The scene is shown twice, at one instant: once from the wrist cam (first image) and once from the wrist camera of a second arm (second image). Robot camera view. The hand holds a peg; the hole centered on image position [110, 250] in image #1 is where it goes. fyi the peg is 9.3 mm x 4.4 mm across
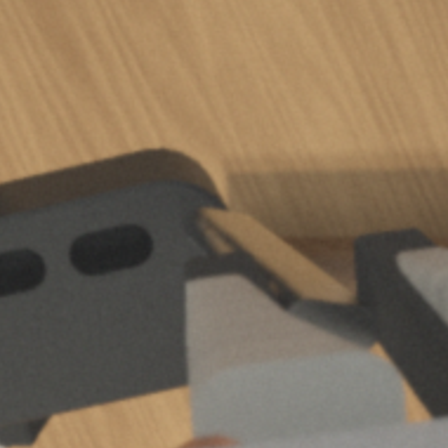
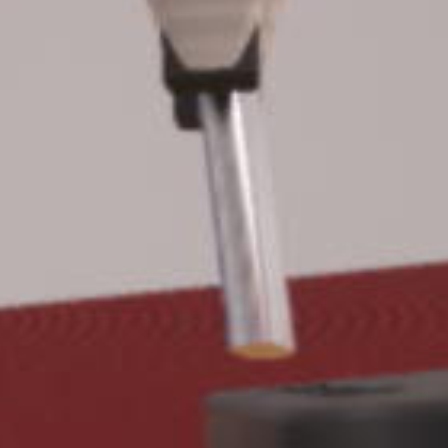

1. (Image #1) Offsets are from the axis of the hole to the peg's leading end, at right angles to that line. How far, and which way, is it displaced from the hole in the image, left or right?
13.7 mm right

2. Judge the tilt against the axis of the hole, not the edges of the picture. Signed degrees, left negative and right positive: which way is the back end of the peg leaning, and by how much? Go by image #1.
+10°

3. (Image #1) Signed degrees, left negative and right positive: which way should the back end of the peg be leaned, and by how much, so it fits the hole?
-10°

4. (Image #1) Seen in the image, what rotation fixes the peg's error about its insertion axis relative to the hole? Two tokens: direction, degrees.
anticlockwise 25

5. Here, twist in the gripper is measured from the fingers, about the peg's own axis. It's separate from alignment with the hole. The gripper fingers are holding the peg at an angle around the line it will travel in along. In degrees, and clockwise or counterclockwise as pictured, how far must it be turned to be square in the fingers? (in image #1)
19 degrees, counterclockwise

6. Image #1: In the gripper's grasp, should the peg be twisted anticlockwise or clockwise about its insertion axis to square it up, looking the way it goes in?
Anticlockwise
